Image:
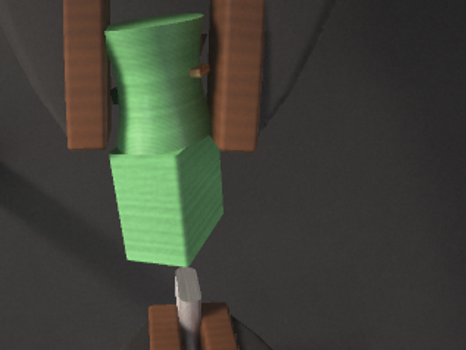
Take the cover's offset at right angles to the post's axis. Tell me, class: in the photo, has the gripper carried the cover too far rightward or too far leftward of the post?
It has carried it too far leftward.
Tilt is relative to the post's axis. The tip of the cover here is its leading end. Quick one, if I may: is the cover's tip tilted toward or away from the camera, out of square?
Away
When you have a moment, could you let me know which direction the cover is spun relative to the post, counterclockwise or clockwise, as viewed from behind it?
Clockwise
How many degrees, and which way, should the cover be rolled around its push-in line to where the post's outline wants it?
25° counterclockwise.
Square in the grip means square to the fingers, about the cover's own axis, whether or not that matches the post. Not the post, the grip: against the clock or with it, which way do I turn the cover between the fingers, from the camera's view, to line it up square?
against
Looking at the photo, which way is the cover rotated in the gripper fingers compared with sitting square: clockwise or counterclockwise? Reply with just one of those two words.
clockwise
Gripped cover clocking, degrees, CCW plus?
-25°
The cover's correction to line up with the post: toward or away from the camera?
Away
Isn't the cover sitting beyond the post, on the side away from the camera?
No
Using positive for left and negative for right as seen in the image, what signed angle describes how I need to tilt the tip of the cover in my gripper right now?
4°
